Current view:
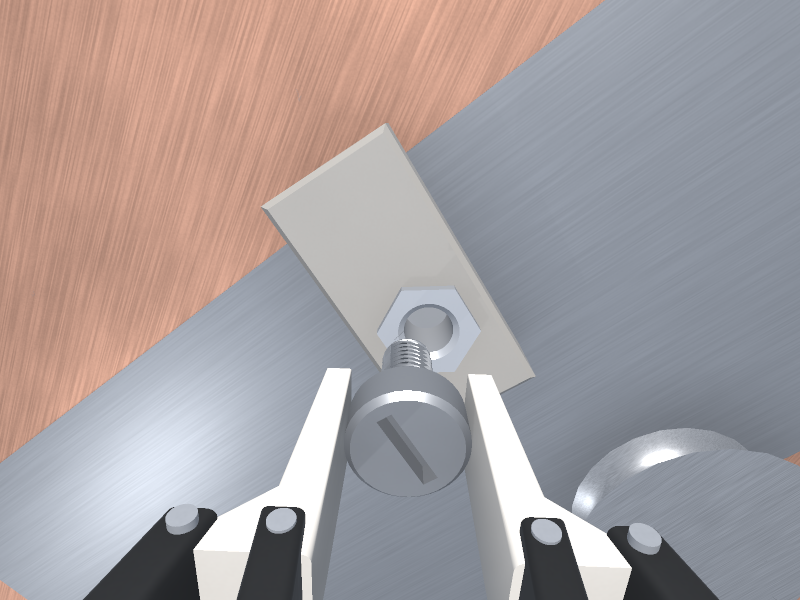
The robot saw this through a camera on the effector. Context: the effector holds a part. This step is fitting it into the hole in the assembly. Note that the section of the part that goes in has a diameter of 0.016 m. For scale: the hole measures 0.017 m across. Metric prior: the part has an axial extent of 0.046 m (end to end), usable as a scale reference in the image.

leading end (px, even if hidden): (407, 359)
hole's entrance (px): (428, 332)
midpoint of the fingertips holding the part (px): (407, 408)
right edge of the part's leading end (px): (429, 358)
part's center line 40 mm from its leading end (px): (407, 435)
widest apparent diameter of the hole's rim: 50 px
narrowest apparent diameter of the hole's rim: 45 px
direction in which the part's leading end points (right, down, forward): [0.01, -0.35, 0.94]
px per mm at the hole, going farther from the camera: 2.7
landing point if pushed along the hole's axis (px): (407, 345)
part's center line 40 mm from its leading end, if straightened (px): (407, 435)

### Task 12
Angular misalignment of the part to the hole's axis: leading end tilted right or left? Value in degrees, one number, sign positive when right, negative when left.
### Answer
0

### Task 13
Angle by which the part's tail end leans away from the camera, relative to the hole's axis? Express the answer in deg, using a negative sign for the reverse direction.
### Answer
0

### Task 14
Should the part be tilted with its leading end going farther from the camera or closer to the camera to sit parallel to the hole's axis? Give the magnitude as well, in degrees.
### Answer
0°

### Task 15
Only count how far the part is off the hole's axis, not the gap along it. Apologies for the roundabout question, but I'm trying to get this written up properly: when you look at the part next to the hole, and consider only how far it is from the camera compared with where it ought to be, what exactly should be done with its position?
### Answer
Move it closer to the camera

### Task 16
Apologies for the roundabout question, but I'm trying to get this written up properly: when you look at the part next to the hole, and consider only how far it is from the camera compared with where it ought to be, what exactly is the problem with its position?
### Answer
It's too far from the camera
